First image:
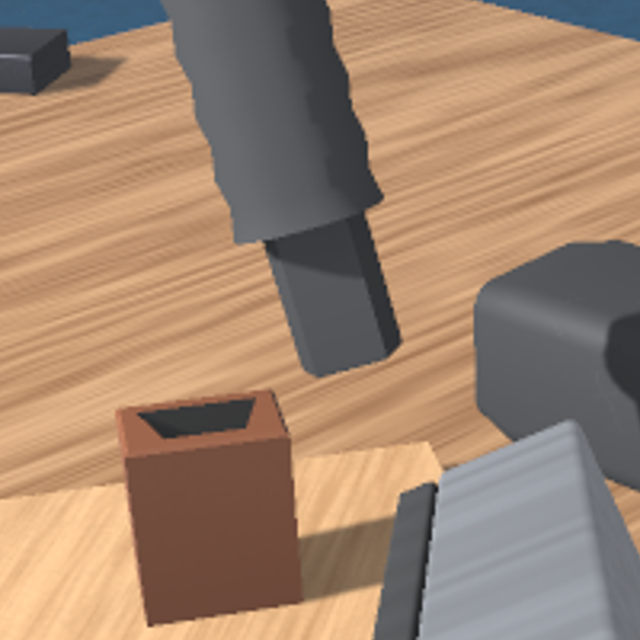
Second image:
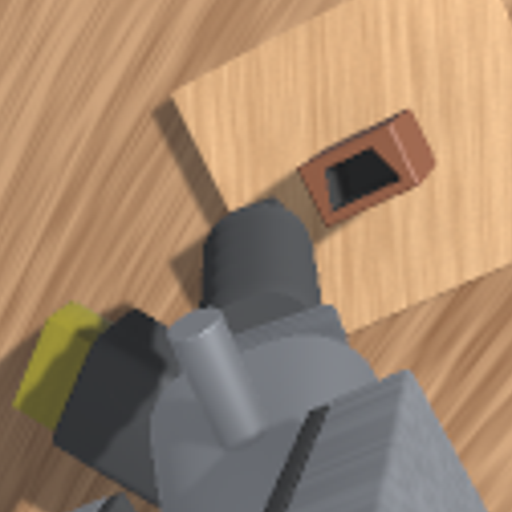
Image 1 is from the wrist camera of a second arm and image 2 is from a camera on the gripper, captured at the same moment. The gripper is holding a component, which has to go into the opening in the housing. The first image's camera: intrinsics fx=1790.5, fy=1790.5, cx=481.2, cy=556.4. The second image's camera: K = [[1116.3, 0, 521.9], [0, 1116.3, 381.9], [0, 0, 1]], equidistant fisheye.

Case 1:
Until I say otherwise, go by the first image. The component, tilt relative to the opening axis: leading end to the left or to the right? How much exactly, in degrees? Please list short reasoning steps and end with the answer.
Leading end at (353, 363)
30 mm back along its center line: (251, 27)
If it were straight, that would be at (333, 27)
The difference has a component of 79.2 px to the left
At about 12.14 px/mm, that's 79.2 / 12.14 = 6.5 mm
Its back end leans asin(6.5 / 30) = 13° that way, so its leading end points to the right
Final answer: Right, 13 degrees
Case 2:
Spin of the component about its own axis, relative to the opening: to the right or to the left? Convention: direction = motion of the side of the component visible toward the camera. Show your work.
Across its leading end, its midline runs from (304, 377) to (401, 350)
Matched to the opening, that would run from (304, 379) to (401, 348)
So it's rolled about 10° to the left
Final answer: Left
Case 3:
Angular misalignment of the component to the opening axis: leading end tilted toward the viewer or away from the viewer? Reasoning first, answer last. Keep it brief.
If it were straight, the component would be seen about 64° from end-on
It's seen about 78° from end-on
Its back end leans 78 - 64 = 14° away from the viewer, so its leading end points toward the viewer
Final answer: Toward
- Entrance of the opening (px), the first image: (200, 419)
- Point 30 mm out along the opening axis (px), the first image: (164, 89)
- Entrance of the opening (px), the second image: (357, 176)
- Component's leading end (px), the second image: (258, 217)
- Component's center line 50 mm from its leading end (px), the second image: (267, 409)
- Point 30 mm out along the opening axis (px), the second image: (304, 226)
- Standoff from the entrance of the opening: 4.2 mm
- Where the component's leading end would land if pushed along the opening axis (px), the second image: (266, 211)
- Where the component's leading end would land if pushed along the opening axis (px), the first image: (355, 405)
